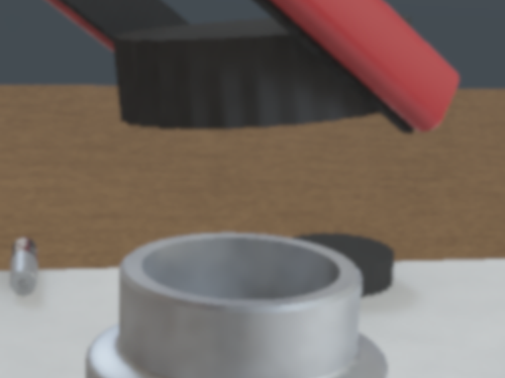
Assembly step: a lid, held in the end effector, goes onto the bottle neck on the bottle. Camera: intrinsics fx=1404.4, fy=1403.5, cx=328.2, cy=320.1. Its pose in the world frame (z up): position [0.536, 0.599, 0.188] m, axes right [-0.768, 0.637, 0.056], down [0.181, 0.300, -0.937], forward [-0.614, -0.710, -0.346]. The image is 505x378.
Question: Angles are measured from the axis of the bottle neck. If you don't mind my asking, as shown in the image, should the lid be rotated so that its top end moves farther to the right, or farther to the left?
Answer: Its top end should move 7° farther to the right.
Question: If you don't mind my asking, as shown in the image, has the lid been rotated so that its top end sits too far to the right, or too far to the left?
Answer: Its top end sits 7° too far to the left.
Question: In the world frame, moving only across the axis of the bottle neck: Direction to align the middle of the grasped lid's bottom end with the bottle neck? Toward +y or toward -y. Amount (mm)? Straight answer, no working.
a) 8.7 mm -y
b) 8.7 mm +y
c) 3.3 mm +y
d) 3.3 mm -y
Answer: a
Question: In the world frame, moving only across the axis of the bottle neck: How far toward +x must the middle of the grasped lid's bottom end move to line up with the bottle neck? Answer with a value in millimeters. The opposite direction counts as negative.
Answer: -2.2
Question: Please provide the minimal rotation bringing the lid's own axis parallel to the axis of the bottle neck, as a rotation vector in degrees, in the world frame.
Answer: [-8, -2, 0]
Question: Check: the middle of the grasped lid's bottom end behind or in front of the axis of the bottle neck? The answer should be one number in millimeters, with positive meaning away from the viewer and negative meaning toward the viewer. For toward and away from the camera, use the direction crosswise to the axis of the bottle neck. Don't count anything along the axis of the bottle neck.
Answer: -8.3
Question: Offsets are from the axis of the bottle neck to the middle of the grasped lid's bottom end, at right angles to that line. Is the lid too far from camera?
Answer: No
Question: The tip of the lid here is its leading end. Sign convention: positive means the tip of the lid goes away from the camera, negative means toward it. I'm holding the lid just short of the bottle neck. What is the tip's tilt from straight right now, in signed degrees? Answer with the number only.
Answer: -5
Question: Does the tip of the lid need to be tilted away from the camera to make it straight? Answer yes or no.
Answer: yes
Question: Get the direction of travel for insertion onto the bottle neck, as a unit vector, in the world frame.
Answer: [0.00, 0.00, -1.00]
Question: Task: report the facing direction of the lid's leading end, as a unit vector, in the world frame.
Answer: [-0.03, 0.14, -0.99]
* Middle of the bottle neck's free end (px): [241, 266]
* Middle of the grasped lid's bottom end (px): [268, 108]
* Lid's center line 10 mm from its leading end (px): [263, 46]
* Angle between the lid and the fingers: 51°
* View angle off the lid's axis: 83°
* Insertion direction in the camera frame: [-0.06, 0.94, 0.35]
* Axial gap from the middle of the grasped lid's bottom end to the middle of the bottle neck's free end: 30.1 mm
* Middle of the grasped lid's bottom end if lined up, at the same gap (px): [247, 97]
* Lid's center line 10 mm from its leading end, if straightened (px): [270, 47]
